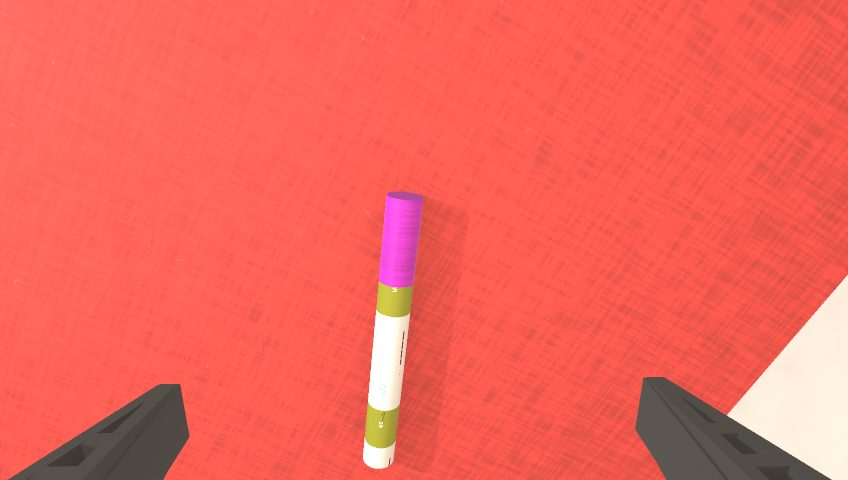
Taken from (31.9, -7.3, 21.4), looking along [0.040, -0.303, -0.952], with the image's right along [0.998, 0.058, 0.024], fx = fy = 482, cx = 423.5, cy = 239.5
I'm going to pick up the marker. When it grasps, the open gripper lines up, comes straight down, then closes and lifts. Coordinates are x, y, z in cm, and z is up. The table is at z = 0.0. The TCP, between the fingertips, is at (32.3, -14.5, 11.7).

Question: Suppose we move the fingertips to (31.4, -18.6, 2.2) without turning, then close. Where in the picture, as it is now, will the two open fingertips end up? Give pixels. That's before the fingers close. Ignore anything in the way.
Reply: (267, 351) and (508, 348)

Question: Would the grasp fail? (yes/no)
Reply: yes
